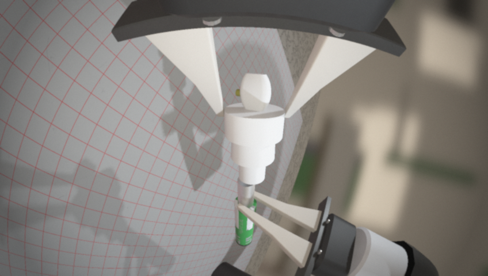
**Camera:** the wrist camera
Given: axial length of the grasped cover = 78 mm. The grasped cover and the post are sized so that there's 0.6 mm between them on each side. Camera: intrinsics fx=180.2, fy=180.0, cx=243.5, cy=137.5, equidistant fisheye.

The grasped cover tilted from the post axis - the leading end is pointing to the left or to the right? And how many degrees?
1° right
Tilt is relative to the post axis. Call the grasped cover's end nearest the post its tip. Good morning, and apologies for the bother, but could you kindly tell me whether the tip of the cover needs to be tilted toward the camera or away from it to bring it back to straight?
Away
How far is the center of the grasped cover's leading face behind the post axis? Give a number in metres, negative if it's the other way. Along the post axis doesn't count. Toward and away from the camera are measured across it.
-0.0006
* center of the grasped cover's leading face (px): (251, 176)
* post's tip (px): (246, 180)
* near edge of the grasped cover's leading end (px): (251, 184)
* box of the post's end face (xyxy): [237, 173, 255, 186]
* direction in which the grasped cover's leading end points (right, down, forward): [-0.02, 0.91, 0.41]
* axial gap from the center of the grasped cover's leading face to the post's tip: 0.0048 m
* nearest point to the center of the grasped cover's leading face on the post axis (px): (246, 175)
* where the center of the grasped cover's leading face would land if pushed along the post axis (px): (251, 180)
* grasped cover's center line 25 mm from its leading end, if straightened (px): (253, 152)
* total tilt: 9°
